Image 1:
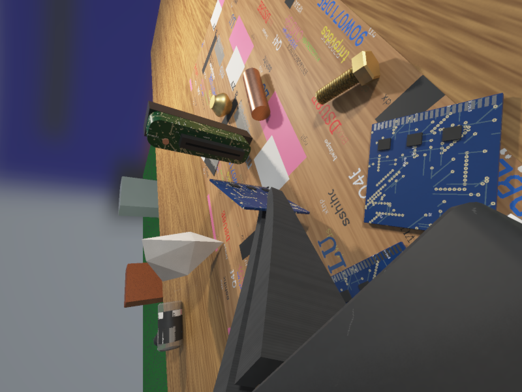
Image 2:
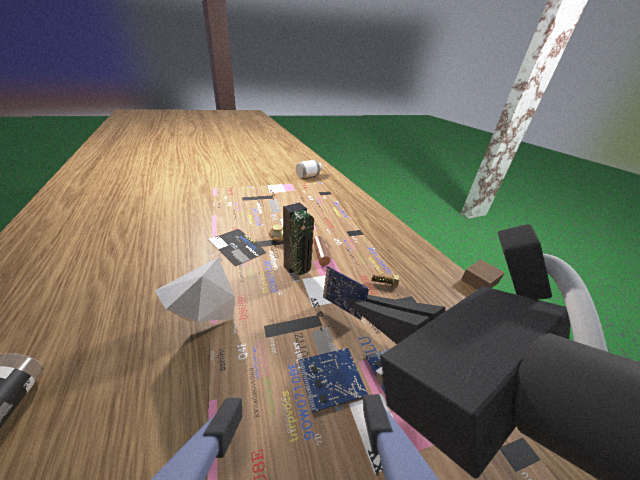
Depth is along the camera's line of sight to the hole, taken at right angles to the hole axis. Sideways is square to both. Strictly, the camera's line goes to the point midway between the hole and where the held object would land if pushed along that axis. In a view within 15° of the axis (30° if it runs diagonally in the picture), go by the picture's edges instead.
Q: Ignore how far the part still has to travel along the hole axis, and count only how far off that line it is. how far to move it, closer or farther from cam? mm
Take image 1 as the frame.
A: closer, 9.8 mm
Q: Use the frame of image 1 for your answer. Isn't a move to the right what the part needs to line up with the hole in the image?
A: No
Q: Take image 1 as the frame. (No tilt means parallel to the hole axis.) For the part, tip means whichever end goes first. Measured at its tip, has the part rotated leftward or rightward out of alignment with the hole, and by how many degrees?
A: Leftward, 14°
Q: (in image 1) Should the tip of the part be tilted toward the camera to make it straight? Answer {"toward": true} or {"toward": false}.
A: {"toward": true}
